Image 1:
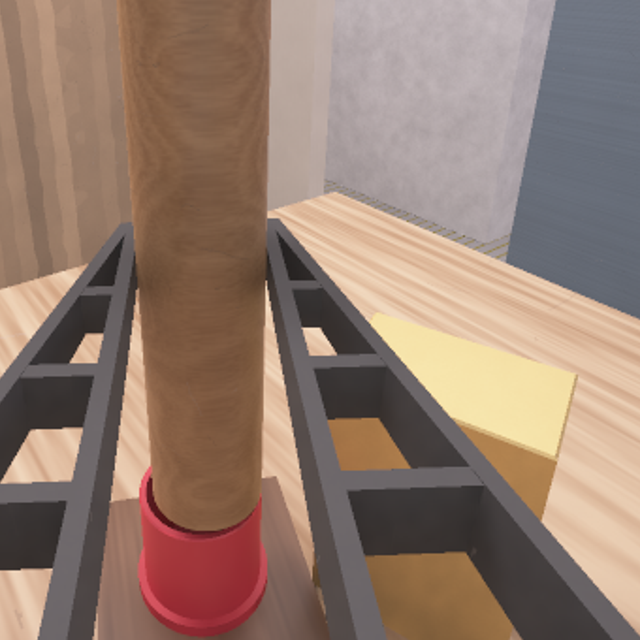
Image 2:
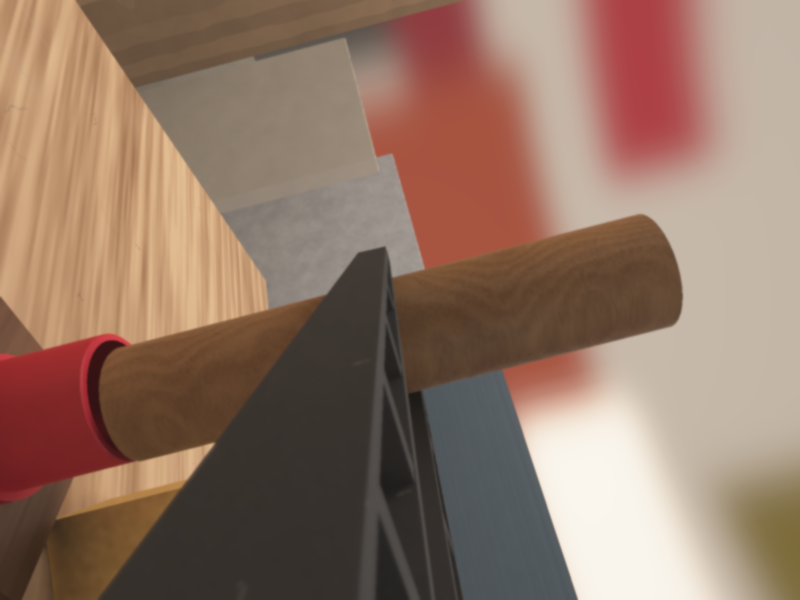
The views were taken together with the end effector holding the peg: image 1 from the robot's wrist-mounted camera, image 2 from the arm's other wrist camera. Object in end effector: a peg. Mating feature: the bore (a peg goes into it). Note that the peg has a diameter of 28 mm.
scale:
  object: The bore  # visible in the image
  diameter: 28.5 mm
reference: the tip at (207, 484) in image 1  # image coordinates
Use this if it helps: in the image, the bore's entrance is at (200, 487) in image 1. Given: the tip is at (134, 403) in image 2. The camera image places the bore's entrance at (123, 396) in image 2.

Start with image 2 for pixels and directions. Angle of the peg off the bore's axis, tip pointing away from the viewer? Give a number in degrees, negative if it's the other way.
0.0
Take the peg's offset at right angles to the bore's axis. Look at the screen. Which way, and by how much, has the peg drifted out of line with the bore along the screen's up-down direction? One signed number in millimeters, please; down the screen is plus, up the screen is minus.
+2.3 mm
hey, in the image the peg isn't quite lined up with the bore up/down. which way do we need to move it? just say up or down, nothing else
up
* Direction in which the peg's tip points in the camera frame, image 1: [0.02, 0.92, 0.40]
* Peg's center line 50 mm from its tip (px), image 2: (332, 352)
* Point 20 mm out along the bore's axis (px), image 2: (202, 376)
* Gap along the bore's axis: 2.4 mm
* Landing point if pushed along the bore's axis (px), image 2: (125, 405)
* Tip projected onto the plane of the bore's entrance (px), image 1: (207, 491)
